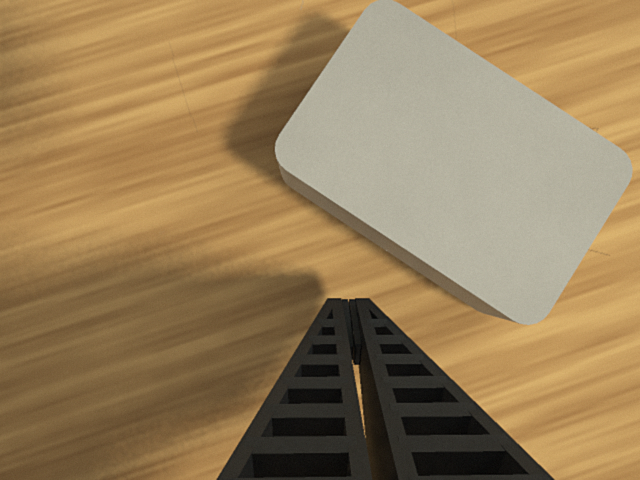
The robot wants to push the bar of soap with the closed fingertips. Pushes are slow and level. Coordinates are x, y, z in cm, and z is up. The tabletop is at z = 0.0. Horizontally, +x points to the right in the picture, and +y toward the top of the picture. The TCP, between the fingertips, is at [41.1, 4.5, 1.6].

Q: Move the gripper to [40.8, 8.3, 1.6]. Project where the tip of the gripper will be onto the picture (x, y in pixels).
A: [332, 159]

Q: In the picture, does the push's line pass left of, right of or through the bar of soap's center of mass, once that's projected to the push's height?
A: Left of it

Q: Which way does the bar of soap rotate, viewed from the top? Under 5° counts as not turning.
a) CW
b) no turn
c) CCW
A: a
